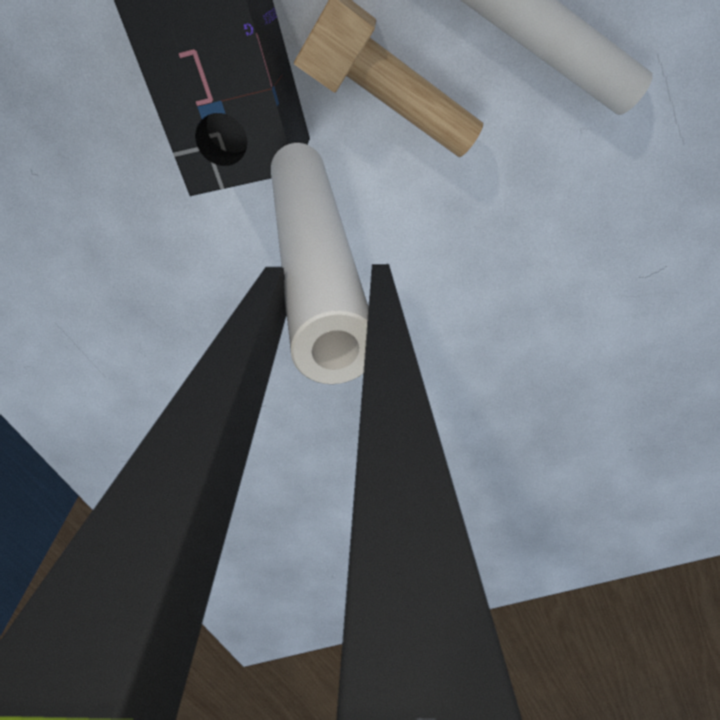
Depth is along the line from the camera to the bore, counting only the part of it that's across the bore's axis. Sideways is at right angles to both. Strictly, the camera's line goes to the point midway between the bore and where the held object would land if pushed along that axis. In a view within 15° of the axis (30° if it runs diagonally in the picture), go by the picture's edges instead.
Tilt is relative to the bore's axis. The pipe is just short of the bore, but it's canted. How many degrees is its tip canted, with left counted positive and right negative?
+10°

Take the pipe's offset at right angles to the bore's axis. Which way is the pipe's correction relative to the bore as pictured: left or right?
Left

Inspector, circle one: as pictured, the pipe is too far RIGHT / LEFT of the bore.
Right

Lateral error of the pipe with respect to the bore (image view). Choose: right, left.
Right
